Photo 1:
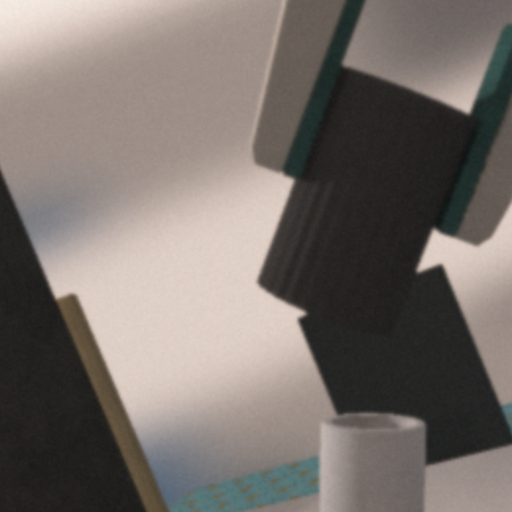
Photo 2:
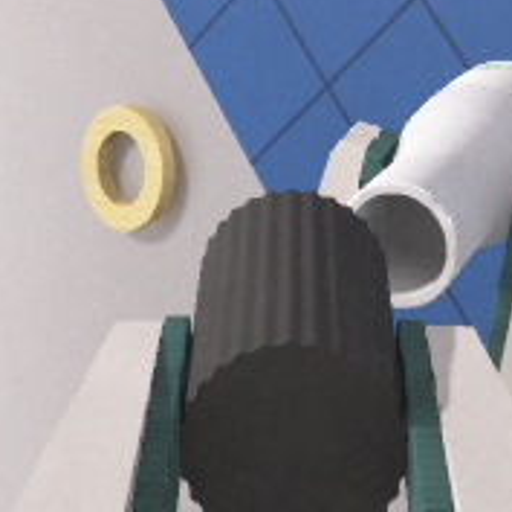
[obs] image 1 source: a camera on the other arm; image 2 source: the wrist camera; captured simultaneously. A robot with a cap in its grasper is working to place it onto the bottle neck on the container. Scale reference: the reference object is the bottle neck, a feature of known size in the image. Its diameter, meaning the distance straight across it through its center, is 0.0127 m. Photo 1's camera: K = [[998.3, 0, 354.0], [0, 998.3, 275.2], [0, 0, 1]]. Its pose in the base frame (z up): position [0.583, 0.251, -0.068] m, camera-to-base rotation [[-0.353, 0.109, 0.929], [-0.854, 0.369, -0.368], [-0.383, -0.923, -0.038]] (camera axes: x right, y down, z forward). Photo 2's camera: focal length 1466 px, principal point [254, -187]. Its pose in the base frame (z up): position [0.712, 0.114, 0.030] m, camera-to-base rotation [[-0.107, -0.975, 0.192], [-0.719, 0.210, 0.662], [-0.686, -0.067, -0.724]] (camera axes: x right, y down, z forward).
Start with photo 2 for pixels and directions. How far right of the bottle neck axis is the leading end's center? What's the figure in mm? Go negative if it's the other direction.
-6.1

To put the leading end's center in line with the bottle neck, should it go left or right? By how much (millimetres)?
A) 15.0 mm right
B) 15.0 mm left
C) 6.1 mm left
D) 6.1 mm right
D

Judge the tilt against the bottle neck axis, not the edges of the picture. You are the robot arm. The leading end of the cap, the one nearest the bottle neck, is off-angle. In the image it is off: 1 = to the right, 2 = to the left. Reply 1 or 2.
2

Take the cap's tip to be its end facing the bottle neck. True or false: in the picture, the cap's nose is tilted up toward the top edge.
True

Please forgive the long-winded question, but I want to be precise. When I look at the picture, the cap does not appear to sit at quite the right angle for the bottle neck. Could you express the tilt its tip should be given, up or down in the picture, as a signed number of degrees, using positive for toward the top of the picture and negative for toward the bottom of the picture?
-10.2°
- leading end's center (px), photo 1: [325, 305]
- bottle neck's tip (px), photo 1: [373, 422]
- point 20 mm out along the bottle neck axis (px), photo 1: [375, 257]
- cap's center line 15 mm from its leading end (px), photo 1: [369, 188]
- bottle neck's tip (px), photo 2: [396, 245]
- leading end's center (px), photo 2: [293, 277]
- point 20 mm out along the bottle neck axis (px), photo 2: [337, 306]
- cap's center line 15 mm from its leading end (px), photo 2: [293, 364]
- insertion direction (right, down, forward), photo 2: [0.35, 0.01, 0.94]
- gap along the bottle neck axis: 14.1 mm
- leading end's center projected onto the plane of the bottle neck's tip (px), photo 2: [338, 237]
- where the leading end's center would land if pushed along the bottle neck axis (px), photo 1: [323, 422]
